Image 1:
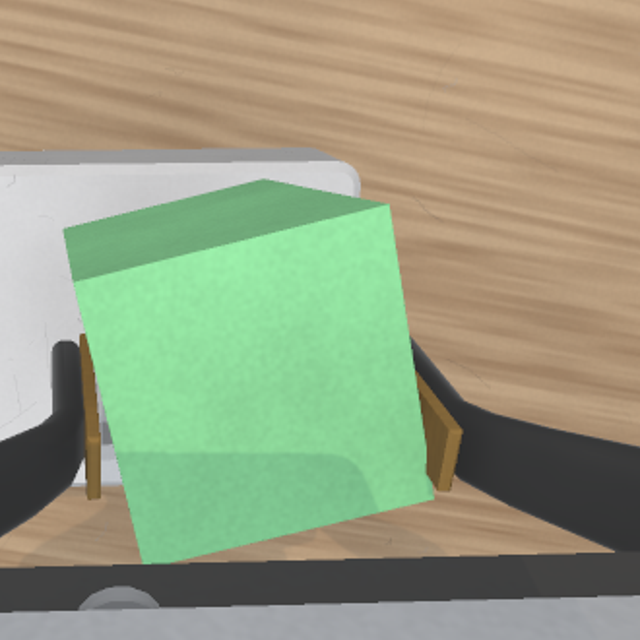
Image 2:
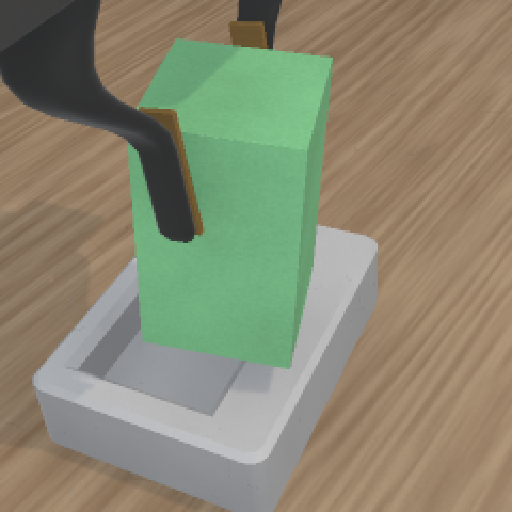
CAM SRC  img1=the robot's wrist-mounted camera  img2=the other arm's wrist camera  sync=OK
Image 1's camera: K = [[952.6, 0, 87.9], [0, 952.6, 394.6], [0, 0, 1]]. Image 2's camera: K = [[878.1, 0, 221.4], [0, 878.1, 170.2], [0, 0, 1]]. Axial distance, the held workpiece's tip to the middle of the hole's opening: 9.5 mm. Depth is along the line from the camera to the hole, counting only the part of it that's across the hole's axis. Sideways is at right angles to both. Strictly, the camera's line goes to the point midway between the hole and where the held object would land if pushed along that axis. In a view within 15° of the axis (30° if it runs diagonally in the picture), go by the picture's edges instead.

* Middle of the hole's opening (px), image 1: (199, 359)
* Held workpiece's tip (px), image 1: (184, 302)
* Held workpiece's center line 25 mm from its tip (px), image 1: (212, 336)
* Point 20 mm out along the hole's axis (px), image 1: (220, 404)
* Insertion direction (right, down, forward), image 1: [-0.04, -0.37, 0.93]
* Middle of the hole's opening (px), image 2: (176, 332)
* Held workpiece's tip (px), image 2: (231, 301)
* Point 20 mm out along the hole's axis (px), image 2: (165, 262)
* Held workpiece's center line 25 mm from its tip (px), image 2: (233, 210)
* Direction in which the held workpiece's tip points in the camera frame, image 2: [-0.01, 0.80, 0.60]
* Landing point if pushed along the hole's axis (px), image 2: (235, 334)
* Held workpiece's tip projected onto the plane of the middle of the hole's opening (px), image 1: (176, 286)

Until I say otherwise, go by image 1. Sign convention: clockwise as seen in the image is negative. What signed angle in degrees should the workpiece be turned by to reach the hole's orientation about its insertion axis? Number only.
-13

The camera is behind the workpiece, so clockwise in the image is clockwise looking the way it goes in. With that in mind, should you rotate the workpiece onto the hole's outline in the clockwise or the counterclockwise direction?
Rotate it in the clockwise direction.

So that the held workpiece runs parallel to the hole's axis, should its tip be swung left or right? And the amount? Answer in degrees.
Right, 3 degrees

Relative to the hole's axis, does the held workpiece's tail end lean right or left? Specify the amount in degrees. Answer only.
Right, 3 degrees

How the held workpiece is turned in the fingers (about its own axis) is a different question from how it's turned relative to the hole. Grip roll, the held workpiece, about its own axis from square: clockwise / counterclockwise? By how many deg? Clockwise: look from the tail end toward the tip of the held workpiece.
Counterclockwise, 13 degrees

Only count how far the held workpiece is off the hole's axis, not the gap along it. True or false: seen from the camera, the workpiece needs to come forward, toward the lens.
False

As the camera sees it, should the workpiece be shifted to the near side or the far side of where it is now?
the far side

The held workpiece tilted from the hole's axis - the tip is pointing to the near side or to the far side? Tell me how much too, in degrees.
Far side, 5 degrees

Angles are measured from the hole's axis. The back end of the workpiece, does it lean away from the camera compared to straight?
No

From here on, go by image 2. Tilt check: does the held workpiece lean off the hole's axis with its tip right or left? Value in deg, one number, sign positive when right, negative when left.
-5

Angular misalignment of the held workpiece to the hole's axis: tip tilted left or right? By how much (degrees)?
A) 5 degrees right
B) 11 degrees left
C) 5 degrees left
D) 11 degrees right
C
